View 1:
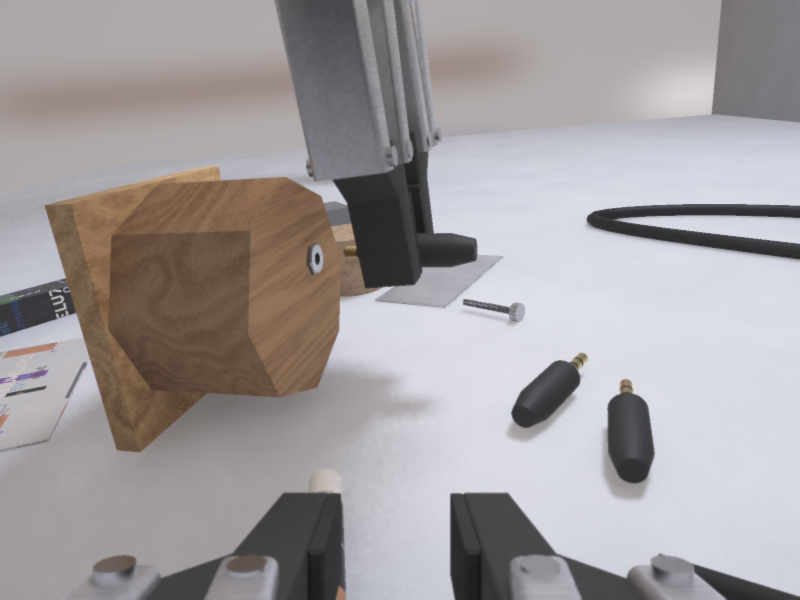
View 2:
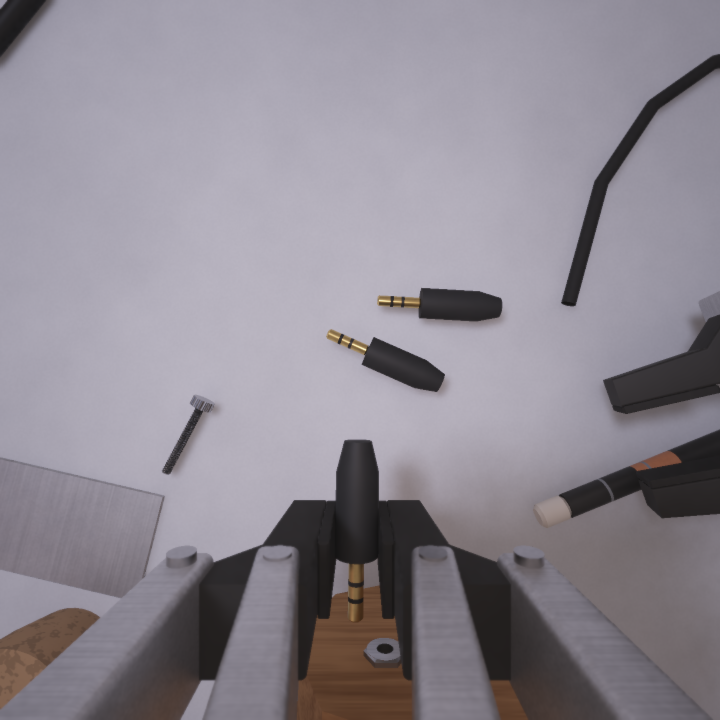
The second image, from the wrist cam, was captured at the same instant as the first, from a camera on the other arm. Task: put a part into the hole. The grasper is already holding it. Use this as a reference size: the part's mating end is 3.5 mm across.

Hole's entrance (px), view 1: (317, 258)
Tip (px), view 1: (344, 252)
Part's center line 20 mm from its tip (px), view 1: (409, 250)
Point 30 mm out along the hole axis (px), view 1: (416, 257)
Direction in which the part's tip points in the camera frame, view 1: [-0.96, -0.01, 0.28]
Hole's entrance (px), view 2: (385, 648)
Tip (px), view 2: (355, 619)
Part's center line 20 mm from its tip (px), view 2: (356, 527)
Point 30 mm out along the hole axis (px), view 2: (384, 510)
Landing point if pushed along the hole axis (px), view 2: (355, 649)
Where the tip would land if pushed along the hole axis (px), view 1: (325, 252)

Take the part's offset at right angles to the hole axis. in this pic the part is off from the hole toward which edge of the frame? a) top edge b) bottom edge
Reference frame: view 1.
a

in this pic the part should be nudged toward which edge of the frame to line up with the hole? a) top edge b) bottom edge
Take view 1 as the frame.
b

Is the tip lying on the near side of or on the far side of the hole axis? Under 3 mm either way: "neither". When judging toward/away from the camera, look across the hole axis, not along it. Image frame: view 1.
Far side

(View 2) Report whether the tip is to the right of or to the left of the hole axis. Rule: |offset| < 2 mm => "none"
Left

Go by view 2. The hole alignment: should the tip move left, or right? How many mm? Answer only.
Right, 7 mm
